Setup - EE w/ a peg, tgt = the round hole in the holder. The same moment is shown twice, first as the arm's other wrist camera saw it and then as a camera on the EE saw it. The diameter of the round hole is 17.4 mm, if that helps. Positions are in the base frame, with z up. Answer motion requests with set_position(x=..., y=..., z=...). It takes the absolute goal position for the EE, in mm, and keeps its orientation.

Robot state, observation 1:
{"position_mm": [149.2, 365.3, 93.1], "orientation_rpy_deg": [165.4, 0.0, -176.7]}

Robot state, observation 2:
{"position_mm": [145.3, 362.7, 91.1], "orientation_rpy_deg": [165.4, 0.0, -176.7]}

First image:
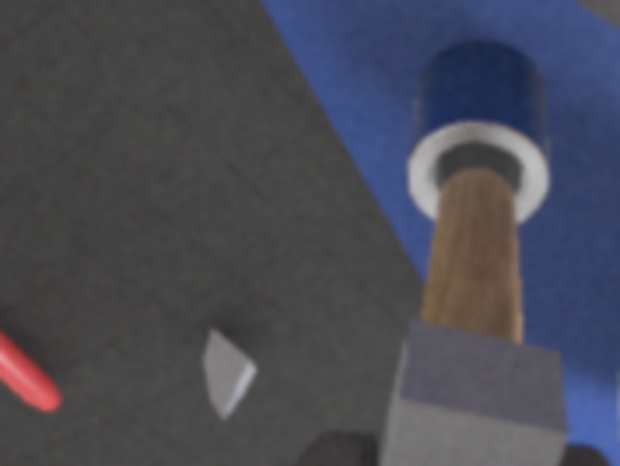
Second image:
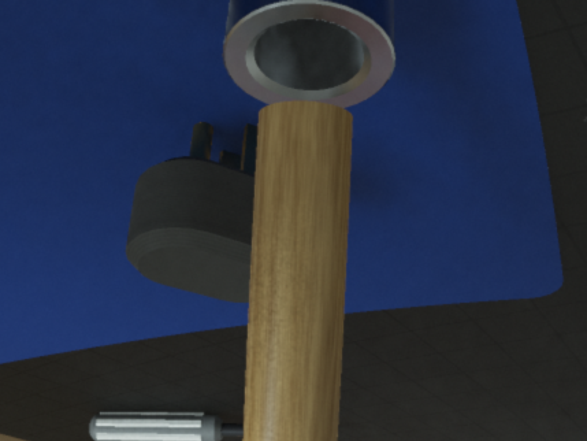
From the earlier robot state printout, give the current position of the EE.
[145.3, 362.7, 91.1]

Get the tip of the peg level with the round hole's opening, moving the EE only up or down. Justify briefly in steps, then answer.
Now at [145.3, 362.7, 91.1]
Move by [0.0, 0.0, -9.5]
x: 145.3 + 0.0 = 145.3
y: 362.7 + 0.0 = 362.7
z: 91.1 - 9.5 = 81.6
Answer: set_position(x=145.3, y=362.7, z=81.6)

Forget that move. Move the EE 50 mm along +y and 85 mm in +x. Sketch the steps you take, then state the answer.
Now at [145.3, 362.7, 91.1]
Move by [85.0, 50.0, 0.0]
x: 145.3 + 85.0 = 230.3
y: 362.7 + 50.0 = 412.7
z: 91.1 + 0.0 = 91.1
Answer: set_position(x=230.3, y=412.7, z=91.1)
